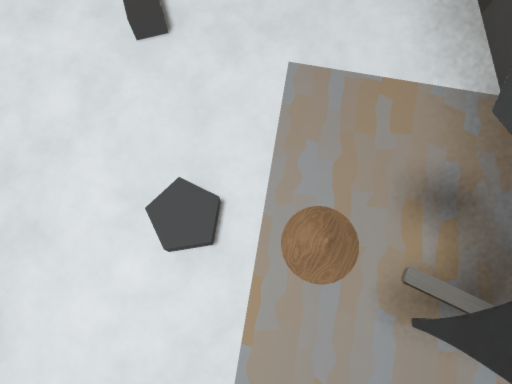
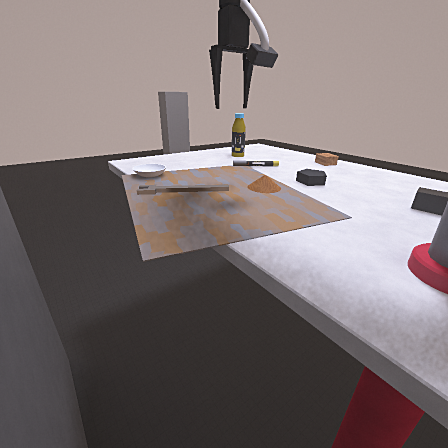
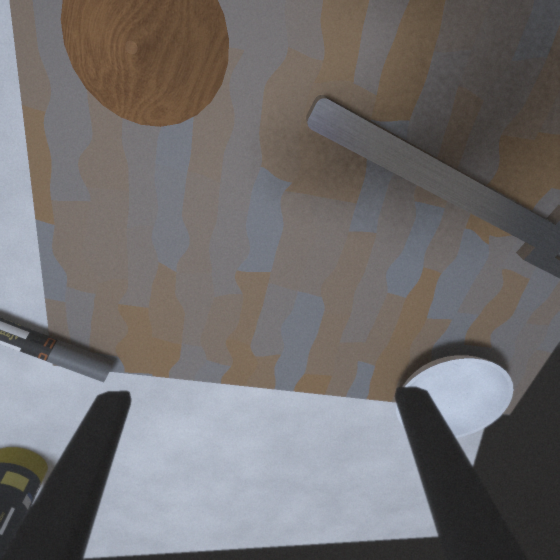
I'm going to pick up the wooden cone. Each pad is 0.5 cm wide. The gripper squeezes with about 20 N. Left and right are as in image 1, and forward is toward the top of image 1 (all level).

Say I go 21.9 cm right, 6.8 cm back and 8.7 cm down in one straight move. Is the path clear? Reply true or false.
true
